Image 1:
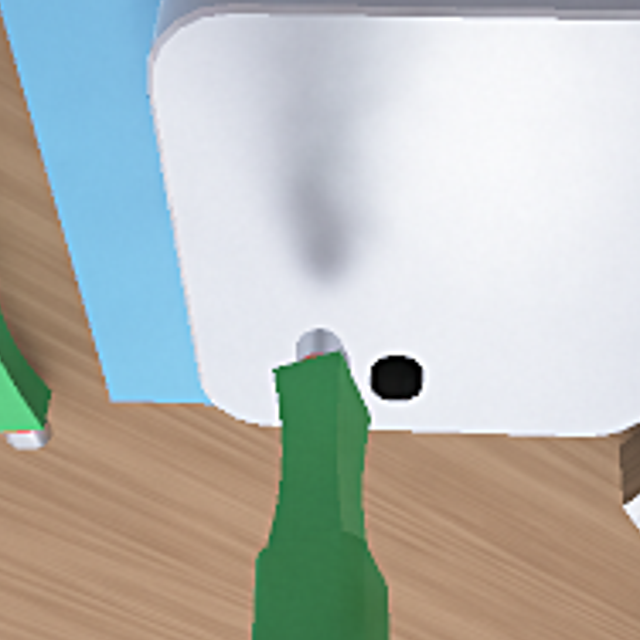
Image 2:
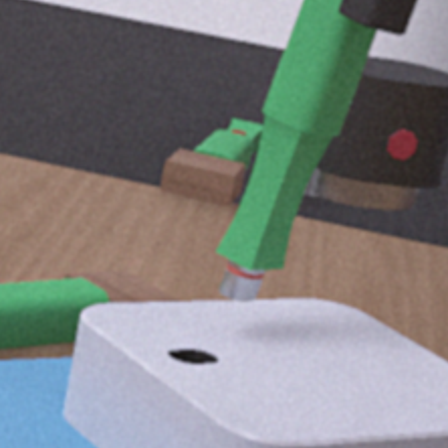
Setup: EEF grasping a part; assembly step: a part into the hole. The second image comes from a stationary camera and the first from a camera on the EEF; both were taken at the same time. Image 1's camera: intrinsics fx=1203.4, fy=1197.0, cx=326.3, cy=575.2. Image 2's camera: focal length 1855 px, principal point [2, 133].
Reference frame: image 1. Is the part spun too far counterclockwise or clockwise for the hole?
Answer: Counterclockwise
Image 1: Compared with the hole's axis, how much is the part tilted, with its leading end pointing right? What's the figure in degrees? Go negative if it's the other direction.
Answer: -3
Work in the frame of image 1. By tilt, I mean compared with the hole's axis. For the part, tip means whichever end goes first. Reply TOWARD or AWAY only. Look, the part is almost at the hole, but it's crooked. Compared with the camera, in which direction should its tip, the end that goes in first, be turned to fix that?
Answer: TOWARD
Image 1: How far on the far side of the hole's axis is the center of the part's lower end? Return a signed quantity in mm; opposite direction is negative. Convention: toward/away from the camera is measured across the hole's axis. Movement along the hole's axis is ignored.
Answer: -10.7
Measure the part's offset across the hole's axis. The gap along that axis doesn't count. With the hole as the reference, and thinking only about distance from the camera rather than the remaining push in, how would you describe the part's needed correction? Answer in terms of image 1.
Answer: Further from the camera
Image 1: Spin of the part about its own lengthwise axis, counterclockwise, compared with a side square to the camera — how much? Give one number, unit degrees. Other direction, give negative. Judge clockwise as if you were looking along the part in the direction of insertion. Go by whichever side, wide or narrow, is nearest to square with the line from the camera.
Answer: 20
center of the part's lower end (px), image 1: [323, 353]
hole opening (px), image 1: [396, 379]
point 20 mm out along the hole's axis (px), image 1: [389, 540]
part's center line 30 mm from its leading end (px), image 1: [322, 607]
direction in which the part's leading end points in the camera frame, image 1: [0.00, -0.78, 0.62]
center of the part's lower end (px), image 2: [236, 295]
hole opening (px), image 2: [193, 356]
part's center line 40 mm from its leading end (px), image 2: [332, 36]
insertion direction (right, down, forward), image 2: [-0.16, 0.96, 0.24]
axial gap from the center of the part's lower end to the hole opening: 6.2 mm
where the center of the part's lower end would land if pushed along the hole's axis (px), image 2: [228, 335]
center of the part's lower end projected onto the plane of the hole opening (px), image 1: [327, 304]
